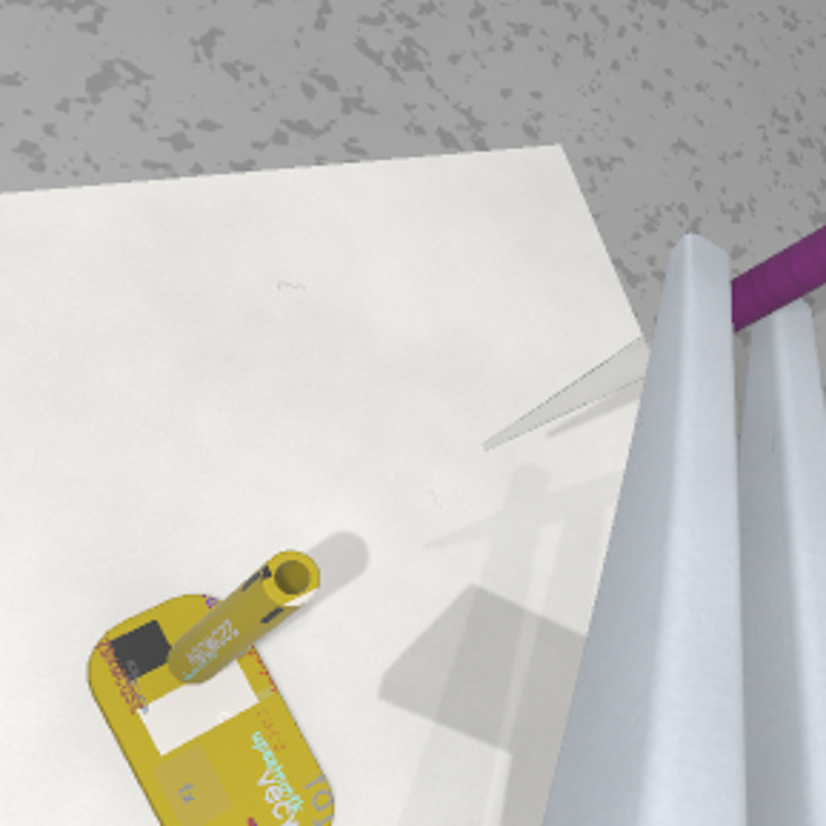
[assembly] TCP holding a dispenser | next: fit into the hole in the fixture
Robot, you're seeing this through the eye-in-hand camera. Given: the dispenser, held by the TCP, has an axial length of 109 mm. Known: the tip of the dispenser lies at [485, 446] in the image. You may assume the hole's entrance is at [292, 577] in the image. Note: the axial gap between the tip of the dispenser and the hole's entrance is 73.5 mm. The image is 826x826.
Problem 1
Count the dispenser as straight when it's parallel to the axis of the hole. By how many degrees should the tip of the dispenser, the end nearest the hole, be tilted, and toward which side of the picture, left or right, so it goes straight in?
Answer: 4° to the right

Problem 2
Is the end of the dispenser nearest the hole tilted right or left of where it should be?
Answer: left

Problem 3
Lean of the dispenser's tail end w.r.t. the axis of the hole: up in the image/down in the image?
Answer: down

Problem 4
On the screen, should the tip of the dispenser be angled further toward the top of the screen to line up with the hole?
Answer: No

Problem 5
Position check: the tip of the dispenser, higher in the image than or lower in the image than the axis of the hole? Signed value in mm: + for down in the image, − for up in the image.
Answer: +4.6

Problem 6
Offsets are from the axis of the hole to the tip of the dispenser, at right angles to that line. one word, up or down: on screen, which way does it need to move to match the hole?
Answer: up

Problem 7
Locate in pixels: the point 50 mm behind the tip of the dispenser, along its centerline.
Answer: [694, 328]

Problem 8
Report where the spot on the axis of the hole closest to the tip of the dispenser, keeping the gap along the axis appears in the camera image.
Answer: [485, 416]

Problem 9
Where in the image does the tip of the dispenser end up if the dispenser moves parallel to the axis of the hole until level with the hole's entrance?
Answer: [291, 603]

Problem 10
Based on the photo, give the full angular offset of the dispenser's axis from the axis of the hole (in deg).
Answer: 6°
